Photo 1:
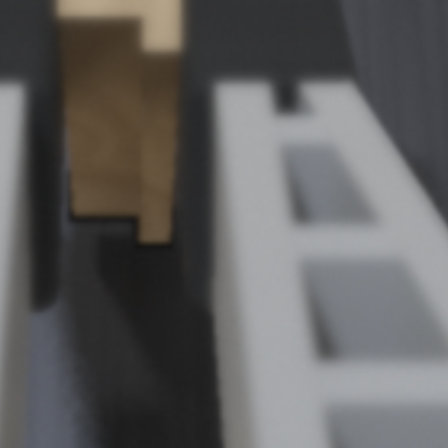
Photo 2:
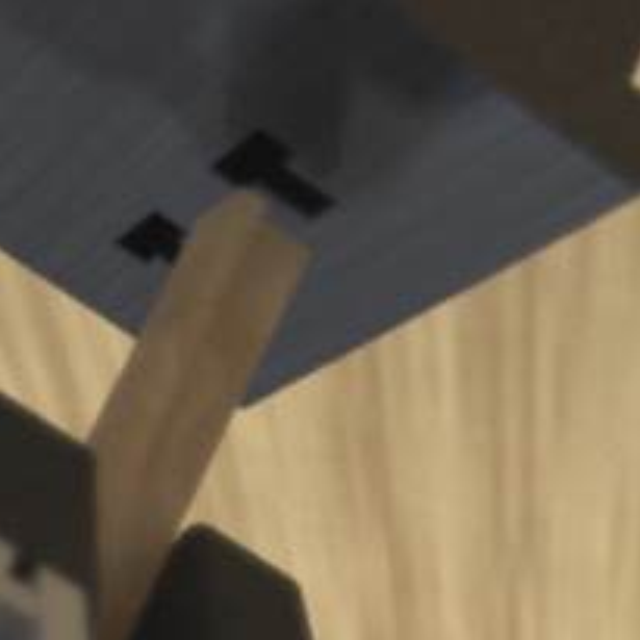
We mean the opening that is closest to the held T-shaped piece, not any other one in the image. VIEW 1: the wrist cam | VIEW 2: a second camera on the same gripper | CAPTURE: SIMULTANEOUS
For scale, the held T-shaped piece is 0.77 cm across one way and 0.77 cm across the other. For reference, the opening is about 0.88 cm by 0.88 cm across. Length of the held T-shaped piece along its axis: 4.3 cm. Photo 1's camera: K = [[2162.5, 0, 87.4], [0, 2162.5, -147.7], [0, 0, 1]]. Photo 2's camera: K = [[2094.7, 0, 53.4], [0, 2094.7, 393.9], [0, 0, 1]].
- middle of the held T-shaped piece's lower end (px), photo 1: (121, 195)
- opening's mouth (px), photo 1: (121, 195)
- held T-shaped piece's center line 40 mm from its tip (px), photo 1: (119, 12)
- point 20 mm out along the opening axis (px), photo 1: (120, 117)
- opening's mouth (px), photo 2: (278, 181)
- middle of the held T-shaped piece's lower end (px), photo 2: (260, 231)
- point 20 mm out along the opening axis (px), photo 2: (176, 388)
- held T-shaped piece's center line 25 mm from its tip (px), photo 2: (127, 503)
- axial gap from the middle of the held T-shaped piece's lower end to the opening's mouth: 5.7 mm
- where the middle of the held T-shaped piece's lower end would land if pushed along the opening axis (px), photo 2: (288, 174)
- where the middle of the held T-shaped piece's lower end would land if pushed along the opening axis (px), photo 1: (121, 215)
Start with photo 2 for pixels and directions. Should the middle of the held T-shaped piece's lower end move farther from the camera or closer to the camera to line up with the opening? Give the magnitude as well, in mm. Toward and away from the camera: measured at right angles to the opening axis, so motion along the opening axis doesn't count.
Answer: farther, 1.6 mm
